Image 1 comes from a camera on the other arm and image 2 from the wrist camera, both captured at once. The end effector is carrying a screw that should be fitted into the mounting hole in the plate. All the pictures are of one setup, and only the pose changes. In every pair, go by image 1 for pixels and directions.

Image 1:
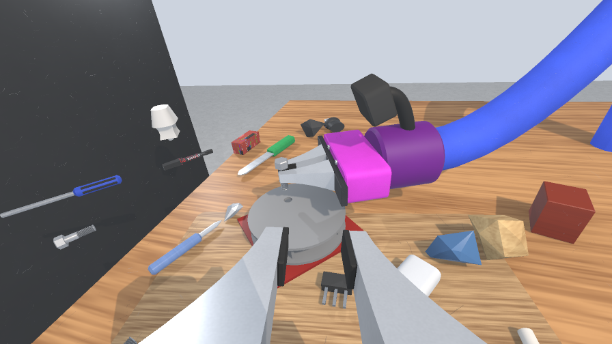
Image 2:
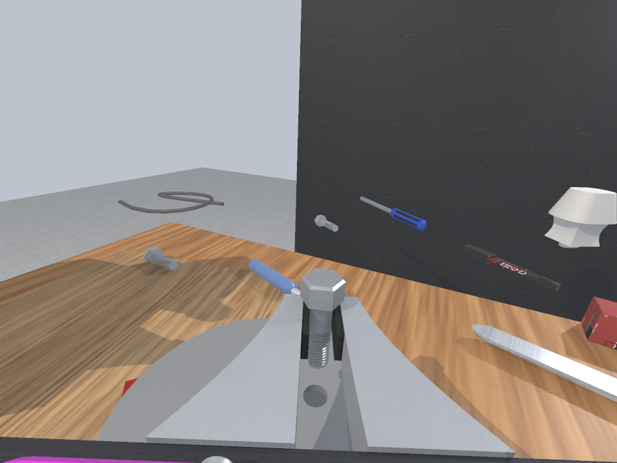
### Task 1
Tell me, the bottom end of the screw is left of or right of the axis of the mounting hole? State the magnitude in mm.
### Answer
1.5 mm left
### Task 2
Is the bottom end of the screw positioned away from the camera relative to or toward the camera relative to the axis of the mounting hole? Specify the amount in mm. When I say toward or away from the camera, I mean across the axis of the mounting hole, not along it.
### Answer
0.1 mm toward
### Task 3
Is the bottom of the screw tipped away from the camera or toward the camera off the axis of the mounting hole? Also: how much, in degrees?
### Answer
0°
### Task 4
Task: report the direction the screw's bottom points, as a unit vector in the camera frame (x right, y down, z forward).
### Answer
[0.08, 0.85, 0.53]
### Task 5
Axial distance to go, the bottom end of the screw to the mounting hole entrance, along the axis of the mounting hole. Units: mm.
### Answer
16.1 mm

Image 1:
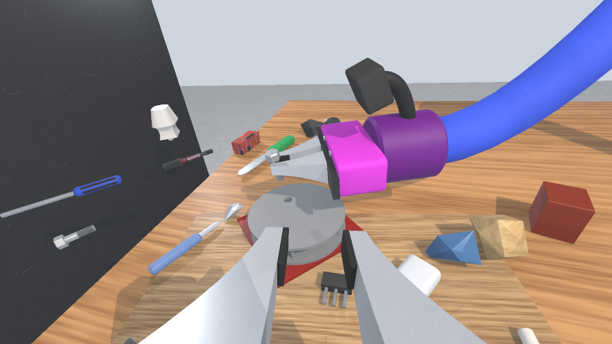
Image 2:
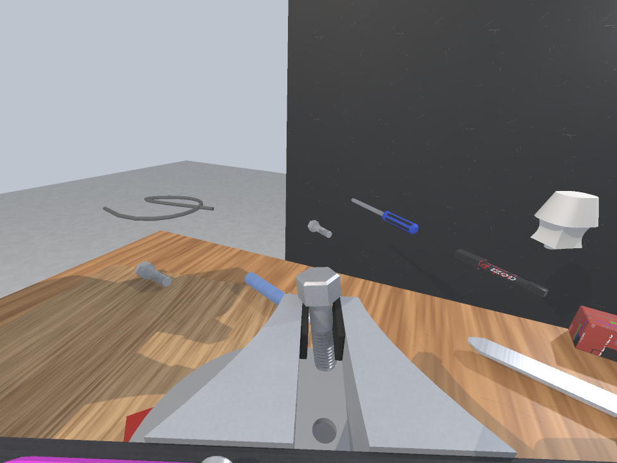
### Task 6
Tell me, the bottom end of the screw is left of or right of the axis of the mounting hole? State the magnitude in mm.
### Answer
4.7 mm left
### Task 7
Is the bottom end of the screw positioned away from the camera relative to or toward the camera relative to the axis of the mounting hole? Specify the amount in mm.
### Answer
1.1 mm toward
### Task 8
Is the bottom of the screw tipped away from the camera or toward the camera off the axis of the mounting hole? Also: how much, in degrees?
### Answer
8° away
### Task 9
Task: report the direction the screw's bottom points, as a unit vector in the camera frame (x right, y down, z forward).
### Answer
[0.18, 0.74, 0.64]
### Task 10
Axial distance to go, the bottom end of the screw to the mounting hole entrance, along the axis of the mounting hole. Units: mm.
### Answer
29.5 mm

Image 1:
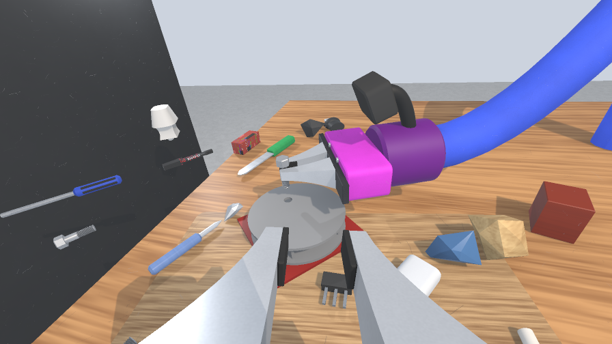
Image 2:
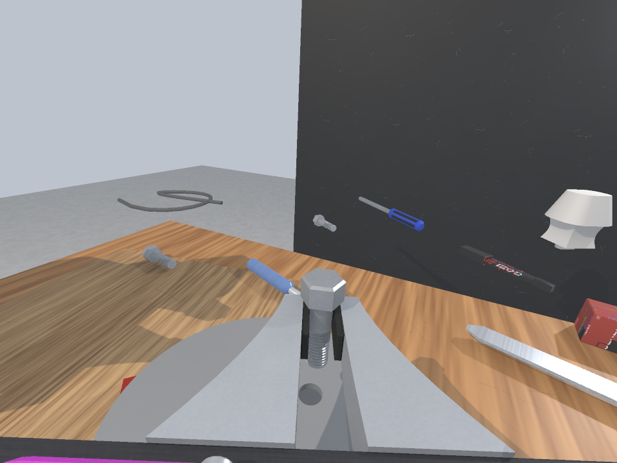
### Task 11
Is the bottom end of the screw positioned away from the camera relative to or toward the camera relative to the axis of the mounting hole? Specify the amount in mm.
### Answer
1.4 mm away
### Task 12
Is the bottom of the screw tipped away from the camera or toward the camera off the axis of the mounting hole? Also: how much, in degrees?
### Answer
0°
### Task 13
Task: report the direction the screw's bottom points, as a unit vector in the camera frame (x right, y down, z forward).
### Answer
[0.08, 0.85, 0.53]
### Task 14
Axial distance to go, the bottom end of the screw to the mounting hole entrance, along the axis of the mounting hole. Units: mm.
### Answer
17.5 mm

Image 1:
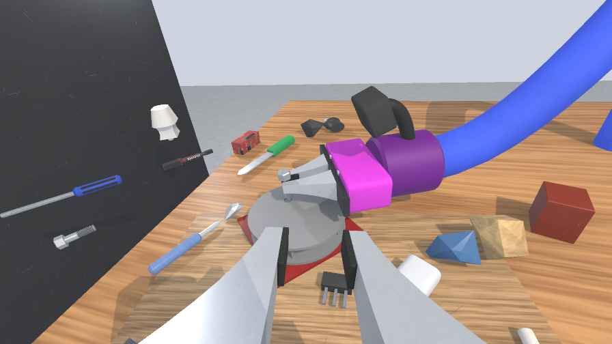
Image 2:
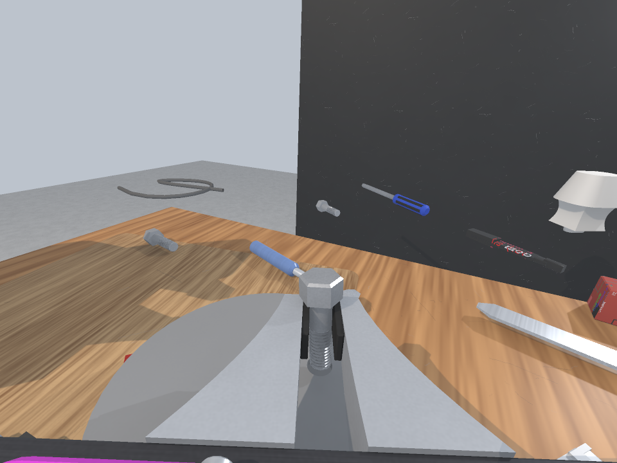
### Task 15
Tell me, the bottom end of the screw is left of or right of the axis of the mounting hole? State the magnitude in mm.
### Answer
2.0 mm right
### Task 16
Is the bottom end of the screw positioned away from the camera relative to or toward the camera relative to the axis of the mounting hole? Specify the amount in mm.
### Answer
0.0 mm
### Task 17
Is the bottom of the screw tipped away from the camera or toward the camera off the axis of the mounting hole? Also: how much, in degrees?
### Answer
3° away
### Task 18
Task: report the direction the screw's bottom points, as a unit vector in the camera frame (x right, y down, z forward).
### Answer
[0.14, 0.81, 0.58]
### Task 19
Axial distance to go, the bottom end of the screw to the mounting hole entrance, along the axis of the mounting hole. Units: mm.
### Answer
3.6 mm

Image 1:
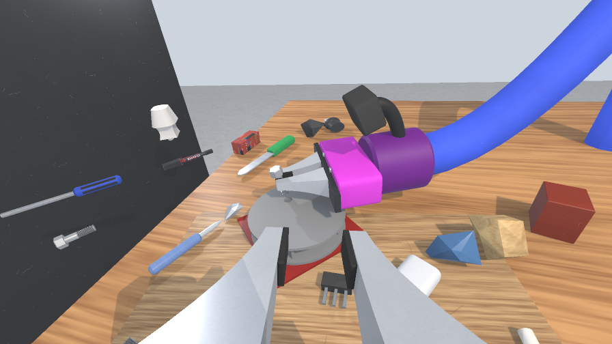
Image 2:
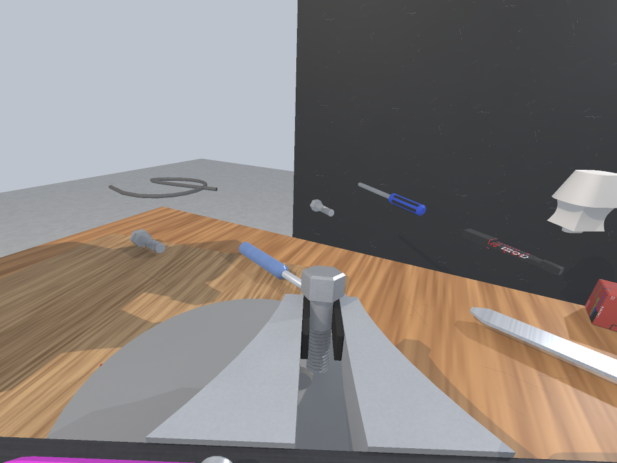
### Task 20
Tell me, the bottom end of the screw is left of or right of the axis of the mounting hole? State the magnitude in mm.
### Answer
1.2 mm left
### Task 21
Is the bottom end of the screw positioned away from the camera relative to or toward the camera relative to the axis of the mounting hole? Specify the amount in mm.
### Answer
6.1 mm away
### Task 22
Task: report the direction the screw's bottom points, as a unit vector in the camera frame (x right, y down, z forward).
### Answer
[0.30, 0.80, 0.52]
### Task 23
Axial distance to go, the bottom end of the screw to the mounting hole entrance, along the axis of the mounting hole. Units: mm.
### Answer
4.2 mm

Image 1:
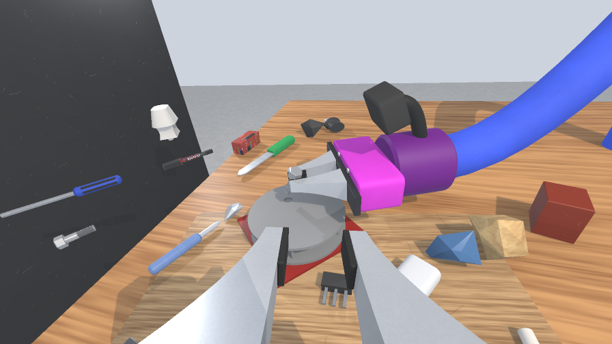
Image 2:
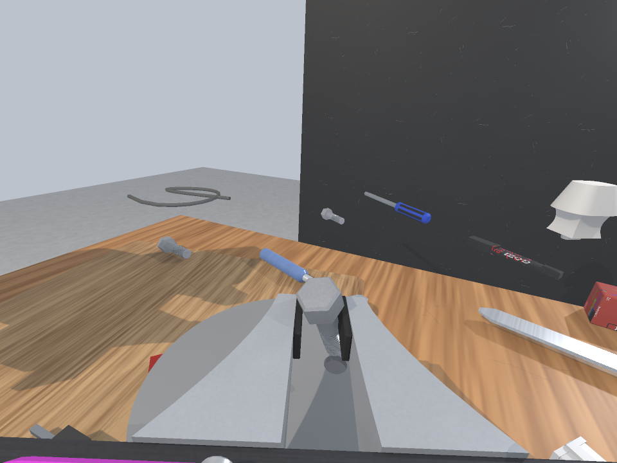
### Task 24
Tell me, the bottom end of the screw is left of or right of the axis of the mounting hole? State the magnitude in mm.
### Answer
1.1 mm right
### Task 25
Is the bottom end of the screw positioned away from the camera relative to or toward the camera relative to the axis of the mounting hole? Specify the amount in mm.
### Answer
0.9 mm toward
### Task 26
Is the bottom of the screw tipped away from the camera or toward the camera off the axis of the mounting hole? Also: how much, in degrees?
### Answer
16° away
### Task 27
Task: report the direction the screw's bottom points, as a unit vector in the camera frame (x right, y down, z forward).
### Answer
[-0.28, 0.68, 0.67]
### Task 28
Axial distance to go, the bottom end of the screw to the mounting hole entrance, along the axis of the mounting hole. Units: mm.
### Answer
10.4 mm
